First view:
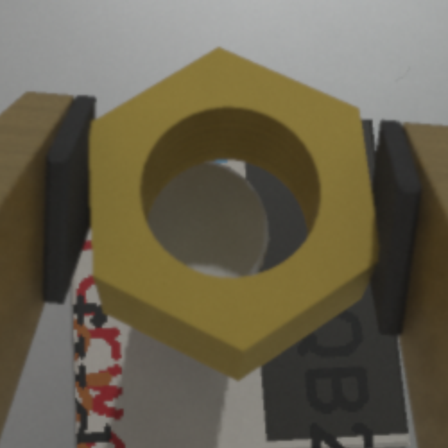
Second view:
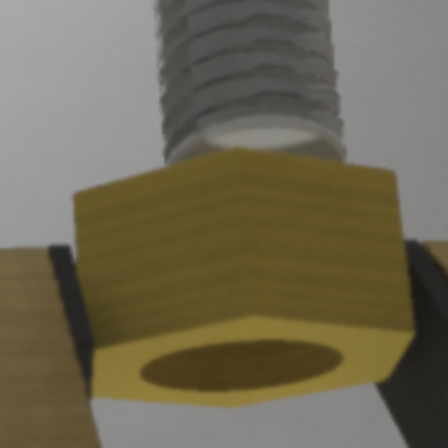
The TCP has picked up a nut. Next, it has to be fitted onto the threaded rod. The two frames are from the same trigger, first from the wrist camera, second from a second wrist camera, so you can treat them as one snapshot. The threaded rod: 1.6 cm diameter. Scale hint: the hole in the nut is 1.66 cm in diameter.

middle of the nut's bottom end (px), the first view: (226, 235)
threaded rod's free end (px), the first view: (196, 228)
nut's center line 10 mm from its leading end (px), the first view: (229, 202)
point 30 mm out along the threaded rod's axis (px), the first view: (204, 159)
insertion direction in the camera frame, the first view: [0.01, 0.32, 0.95]
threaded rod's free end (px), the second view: (255, 172)
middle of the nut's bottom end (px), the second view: (227, 211)
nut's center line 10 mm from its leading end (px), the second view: (236, 325)
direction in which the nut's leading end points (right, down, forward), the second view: [-0.03, -0.96, 0.27]
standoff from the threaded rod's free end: 4.7 mm
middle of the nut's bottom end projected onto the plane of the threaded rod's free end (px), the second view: (223, 163)
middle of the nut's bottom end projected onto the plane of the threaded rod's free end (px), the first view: (224, 243)
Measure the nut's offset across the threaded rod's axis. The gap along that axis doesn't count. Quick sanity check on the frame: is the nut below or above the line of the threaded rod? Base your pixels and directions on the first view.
Below
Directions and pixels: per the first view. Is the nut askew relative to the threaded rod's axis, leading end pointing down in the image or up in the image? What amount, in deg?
8 deg down
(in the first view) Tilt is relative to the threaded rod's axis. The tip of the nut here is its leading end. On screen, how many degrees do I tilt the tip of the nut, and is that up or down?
8°, up
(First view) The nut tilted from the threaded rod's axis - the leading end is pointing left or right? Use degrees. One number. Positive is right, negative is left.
1
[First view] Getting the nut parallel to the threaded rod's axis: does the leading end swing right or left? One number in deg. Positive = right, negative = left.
-1
